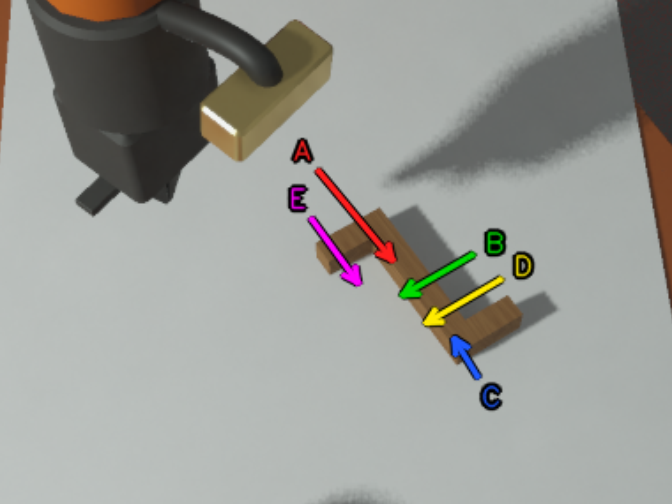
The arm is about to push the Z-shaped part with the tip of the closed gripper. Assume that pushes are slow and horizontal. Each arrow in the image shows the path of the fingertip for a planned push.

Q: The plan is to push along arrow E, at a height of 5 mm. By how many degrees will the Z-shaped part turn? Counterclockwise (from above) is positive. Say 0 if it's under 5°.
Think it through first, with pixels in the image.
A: The push goes from [311, 219] to [358, 282].
In the image, it goes mostly down.
The center of mass is at [417, 285].
The push's line passes left of the center of mass.
Pushing down, left of the center of mass, turns it counterclockwise.
Answer: 16
